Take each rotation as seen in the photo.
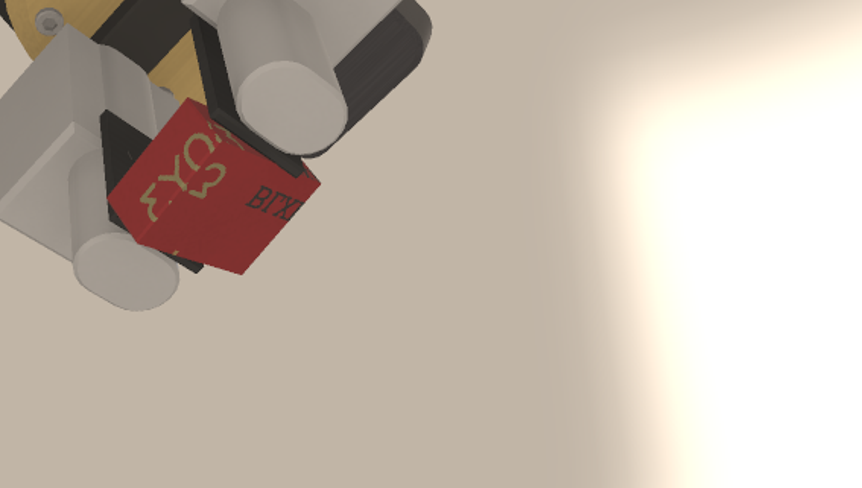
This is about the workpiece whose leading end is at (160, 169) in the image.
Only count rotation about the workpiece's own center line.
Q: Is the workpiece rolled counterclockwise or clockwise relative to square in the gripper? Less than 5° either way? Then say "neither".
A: Counterclockwise
